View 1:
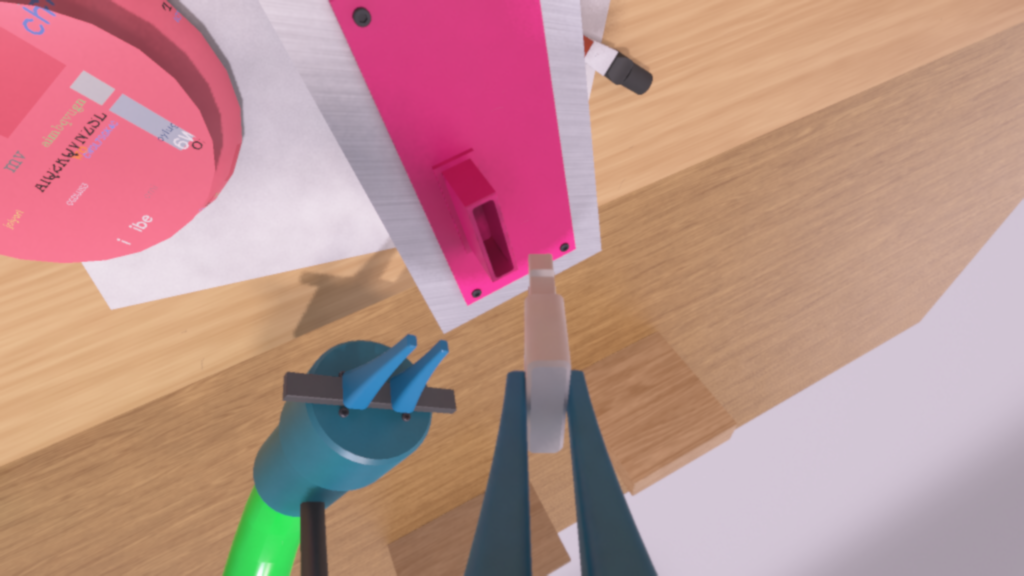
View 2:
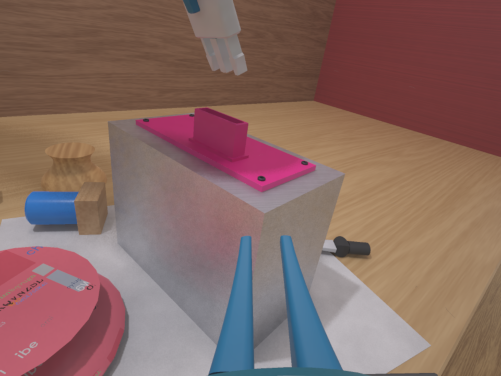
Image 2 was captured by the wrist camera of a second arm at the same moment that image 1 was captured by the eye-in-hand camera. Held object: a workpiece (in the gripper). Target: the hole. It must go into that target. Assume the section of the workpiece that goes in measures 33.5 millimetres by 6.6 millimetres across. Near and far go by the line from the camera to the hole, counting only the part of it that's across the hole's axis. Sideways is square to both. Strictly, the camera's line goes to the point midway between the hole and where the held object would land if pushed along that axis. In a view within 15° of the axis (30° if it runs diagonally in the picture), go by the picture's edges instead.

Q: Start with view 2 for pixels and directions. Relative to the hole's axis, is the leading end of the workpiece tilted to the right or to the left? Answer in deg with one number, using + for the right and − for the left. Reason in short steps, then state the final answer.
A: Leading end at (228, 70)
30 mm back along its center line: (209, 12)
If it were straight, that would be at (234, 10)
The difference has a component of 24.1 px to the left
At about 1.95 px/mm, that's 24.1 / 1.95 = 12.4 mm
Its back end leans asin(12.4 / 30) = 24° that way, so its leading end points to the right
So: +24
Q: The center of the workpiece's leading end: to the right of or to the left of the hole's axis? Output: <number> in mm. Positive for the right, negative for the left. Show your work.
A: Leading end at (228, 70), hole at (220, 115)
Gap along the axis ≈ 25.9 mm
Pushed straight in, it lands at (224, 115)
Its miss has a component of 3.7 px to the right
Scale that way ≈ 1.65 px/mm
Offset = 3.7 / 1.65 = 2.2 mm
So: +2.2
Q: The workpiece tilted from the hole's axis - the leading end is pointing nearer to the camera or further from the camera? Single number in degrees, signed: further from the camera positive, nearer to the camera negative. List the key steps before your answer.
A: If it were straight, the workpiece would be seen about 84° from end-on
It's seen about 75° from end-on
Its back end leans 84 - 75 = 9° nearer to the camera, so its leading end points further from the camera
So: +9
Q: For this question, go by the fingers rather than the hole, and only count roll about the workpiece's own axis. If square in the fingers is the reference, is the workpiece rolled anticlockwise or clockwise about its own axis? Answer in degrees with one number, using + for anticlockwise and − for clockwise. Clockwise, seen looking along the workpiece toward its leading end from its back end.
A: 0
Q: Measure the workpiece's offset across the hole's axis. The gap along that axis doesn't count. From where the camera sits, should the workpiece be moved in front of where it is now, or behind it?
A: in front
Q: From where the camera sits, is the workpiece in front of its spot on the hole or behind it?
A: behind
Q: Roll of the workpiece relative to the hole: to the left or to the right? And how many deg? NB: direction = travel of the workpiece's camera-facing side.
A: Left, 13°
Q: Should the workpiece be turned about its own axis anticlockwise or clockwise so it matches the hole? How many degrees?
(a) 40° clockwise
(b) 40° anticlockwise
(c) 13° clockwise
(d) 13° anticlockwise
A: d
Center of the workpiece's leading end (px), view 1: (539, 293)
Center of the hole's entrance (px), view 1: (494, 241)
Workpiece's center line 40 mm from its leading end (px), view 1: (546, 407)
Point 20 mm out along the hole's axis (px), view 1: (522, 282)
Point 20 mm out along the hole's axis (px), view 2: (223, 80)
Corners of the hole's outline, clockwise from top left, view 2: (198, 108), (207, 107), (245, 122), (236, 123)
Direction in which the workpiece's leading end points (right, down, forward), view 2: [0.28, 0.76, 0.59]
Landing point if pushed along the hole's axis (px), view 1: (501, 240)
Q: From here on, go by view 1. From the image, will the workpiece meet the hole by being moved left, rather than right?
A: Yes
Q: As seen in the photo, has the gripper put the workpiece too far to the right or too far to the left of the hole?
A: It has put it too far to the right.
